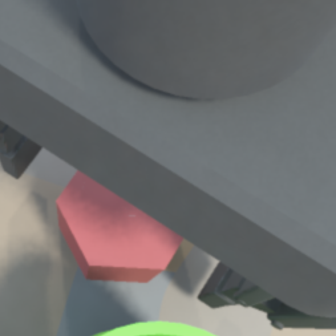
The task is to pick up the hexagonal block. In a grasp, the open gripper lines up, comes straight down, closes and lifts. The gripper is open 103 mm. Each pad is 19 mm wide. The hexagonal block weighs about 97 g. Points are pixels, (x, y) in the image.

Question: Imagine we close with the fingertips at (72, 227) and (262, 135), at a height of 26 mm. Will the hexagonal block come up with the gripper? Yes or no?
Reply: No
